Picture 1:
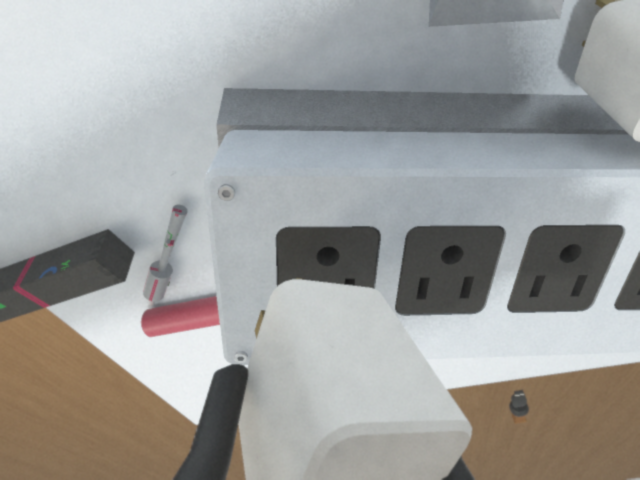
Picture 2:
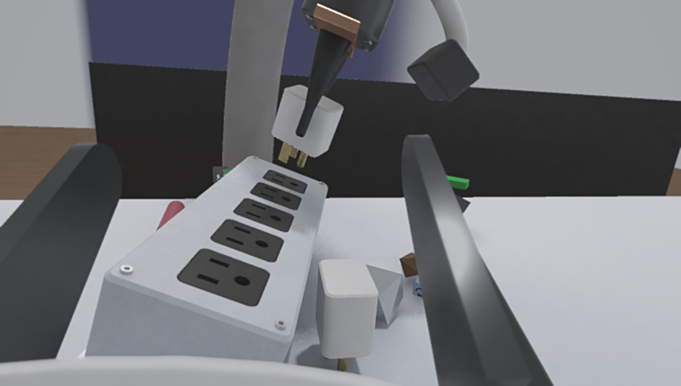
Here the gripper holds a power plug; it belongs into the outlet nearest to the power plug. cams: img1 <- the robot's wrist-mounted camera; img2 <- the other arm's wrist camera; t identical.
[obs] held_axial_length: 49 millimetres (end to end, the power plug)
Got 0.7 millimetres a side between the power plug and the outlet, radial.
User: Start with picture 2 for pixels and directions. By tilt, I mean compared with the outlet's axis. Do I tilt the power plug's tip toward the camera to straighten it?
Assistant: Yes.
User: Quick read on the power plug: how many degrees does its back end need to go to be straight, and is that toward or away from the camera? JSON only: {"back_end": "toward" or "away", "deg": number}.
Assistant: {"back_end": "away", "deg": 12}
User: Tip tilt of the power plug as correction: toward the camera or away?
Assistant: As correction, the tip should be tilted 12° toward the camera.
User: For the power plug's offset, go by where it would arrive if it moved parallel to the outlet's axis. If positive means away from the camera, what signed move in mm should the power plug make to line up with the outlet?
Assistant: -10.0 mm
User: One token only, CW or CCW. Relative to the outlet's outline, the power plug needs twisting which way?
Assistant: CCW
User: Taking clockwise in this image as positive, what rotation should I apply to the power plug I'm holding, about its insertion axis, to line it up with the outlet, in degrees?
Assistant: -17°
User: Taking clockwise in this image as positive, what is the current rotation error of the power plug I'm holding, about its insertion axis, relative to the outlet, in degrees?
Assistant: +17°
